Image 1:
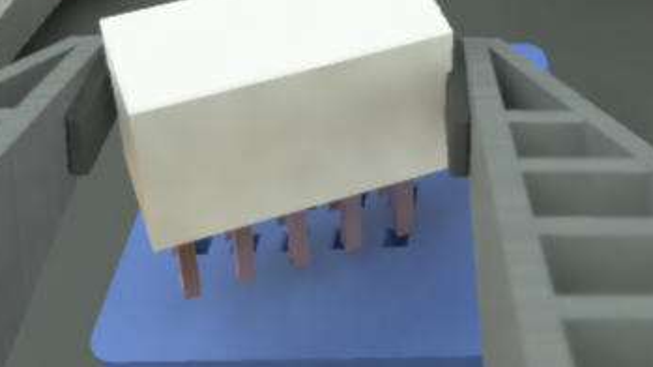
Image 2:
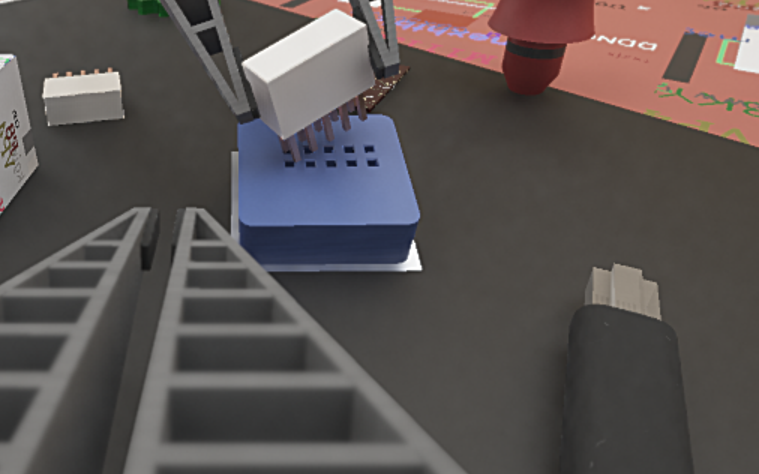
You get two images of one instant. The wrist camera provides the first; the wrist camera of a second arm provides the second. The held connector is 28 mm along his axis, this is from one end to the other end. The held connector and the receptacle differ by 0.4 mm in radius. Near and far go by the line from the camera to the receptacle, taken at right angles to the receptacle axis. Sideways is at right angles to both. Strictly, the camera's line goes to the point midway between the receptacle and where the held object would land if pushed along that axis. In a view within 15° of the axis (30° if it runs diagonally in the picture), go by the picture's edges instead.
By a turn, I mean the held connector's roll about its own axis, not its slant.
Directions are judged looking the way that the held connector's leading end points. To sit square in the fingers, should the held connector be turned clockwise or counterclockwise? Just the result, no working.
clockwise

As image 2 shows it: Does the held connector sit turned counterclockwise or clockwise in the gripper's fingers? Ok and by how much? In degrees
counterclockwise, 20.6°

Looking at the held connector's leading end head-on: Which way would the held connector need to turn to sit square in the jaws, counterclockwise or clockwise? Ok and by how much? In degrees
counterclockwise, 20.6°

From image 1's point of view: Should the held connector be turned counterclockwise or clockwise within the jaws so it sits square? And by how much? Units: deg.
clockwise, 20.6°

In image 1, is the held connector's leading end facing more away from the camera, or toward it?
away
